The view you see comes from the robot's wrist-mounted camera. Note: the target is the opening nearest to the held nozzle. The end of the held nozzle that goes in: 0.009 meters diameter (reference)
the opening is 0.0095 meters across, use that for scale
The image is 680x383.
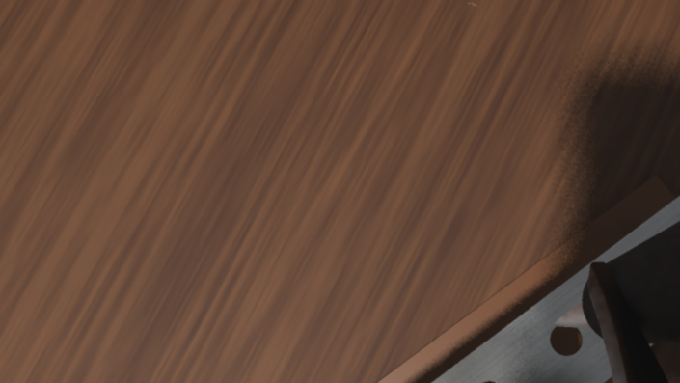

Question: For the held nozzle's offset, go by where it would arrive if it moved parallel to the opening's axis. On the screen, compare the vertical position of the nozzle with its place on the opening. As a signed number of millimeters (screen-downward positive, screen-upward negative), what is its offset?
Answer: -3 mm
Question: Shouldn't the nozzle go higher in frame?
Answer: No
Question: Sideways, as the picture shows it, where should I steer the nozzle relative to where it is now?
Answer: Further right
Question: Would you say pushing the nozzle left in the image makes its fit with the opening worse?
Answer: Yes
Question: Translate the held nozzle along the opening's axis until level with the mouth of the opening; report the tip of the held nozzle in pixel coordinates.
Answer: (542,327)
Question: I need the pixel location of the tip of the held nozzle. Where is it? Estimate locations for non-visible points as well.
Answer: (559,322)
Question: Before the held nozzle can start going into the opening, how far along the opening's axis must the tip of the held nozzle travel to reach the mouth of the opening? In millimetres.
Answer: Hard to tell from nearly end-on: about 18 to 38 mm. A look from the side would help.
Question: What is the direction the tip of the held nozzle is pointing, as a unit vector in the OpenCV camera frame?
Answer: [0.01, 0.14, 0.99]
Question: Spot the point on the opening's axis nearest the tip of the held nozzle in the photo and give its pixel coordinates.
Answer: (586,336)
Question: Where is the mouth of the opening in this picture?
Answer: (566,339)
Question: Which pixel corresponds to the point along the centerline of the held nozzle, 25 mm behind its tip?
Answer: (582,315)
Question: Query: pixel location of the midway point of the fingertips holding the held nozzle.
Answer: (651,272)
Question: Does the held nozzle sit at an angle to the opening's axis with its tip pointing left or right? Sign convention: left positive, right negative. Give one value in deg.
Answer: -1
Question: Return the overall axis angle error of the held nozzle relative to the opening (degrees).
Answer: 1
